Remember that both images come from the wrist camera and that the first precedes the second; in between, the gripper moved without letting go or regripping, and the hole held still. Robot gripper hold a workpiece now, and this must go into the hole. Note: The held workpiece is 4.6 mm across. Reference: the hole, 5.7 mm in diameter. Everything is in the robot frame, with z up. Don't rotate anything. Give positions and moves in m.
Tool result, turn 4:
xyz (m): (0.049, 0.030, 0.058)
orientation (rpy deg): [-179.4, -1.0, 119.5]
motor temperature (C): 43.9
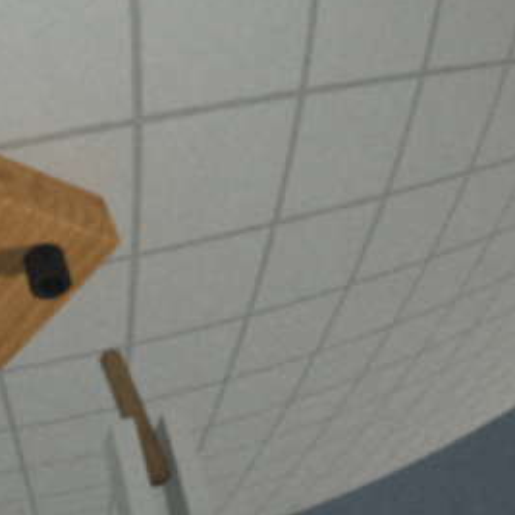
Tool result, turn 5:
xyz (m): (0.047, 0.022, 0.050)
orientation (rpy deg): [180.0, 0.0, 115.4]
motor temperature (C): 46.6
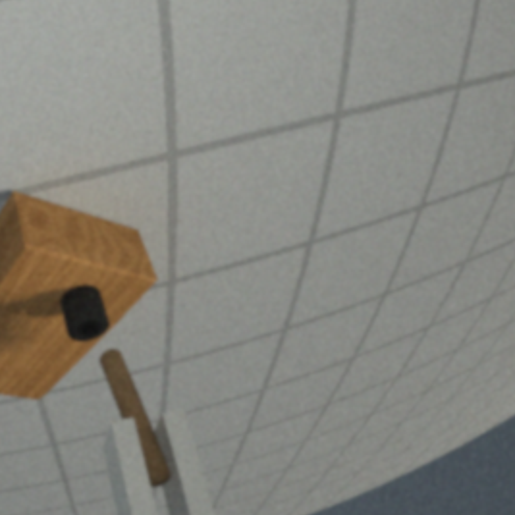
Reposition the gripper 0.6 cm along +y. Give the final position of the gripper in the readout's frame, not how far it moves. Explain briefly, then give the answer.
Now at (0.047, 0.022, 0.050)
Move by (0.000, 0.006, 0.000)
x: 0.047 + 0.000 = 0.047
y: 0.022 + 0.006 = 0.028
z: 0.050 + 0.000 = 0.050
=> (0.047, 0.028, 0.050)
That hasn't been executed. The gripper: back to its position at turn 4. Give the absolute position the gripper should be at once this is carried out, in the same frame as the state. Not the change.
(0.049, 0.030, 0.058)
